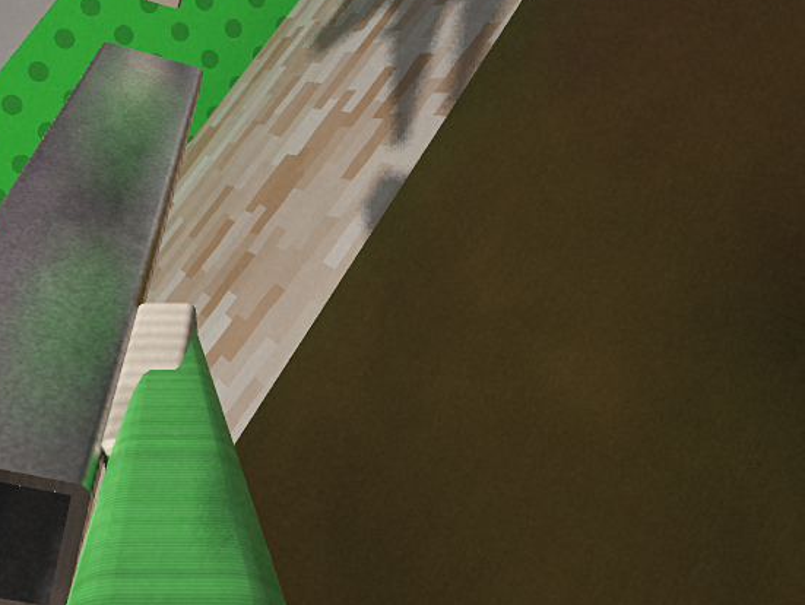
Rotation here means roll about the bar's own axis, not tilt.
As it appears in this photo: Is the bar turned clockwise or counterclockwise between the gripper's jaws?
Clockwise
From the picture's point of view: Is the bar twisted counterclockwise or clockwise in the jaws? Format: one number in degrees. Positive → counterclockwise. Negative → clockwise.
-16.4
